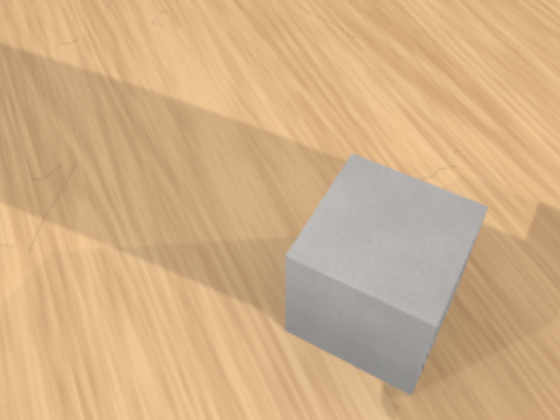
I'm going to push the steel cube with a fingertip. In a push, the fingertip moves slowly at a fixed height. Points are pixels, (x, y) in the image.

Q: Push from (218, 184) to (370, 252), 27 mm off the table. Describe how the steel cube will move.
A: It slides along with almost no turn.

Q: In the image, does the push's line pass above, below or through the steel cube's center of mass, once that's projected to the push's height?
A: Through it

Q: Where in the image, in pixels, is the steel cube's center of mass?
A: (381, 271)

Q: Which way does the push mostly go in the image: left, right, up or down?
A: right
